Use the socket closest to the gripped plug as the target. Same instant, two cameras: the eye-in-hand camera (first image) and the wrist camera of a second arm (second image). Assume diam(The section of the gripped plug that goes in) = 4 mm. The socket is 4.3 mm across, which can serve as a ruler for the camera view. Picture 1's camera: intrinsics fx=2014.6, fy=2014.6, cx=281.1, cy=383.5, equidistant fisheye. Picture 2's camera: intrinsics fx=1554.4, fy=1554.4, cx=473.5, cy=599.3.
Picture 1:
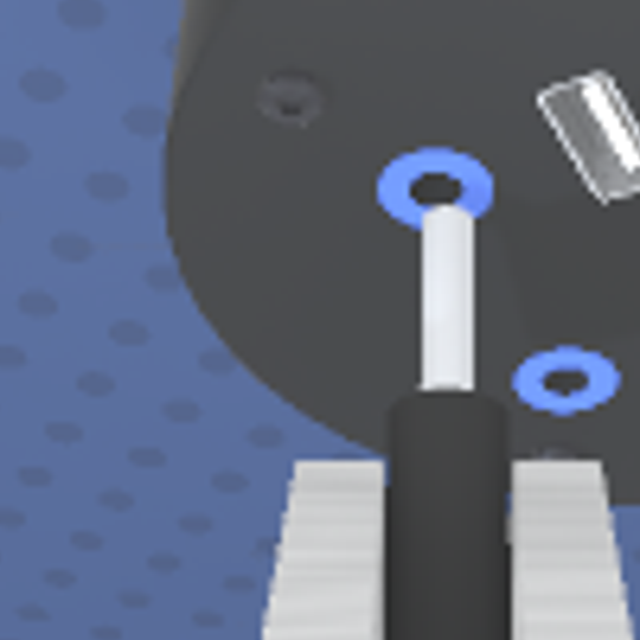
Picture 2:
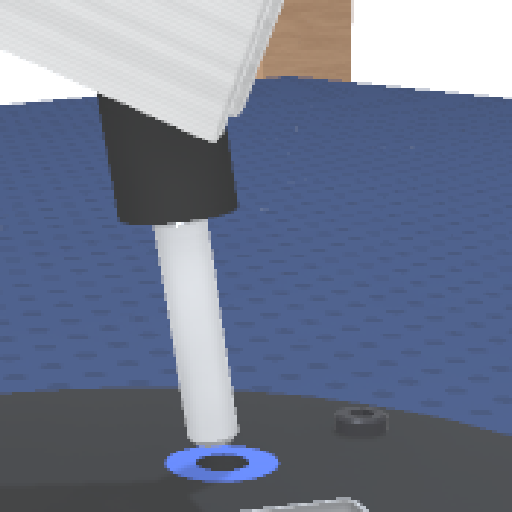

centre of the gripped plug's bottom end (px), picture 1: x=447, y=214
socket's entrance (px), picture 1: x=436, y=190
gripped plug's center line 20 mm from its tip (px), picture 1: x=447, y=441
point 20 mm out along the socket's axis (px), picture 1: x=434, y=394
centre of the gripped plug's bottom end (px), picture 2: x=214, y=441
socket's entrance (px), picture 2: x=222, y=463
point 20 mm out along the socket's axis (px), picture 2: x=218, y=212
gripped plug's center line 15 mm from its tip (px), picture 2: x=185, y=253
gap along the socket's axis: 2.1 mm
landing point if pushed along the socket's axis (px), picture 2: x=215, y=466
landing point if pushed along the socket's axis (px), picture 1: x=447, y=194

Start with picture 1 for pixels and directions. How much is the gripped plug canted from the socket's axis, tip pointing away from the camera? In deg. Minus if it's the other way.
-7.6

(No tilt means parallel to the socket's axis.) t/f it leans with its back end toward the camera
false

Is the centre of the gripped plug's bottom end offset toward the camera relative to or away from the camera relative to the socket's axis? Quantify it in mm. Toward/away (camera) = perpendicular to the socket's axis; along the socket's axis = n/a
away, 0.5 mm
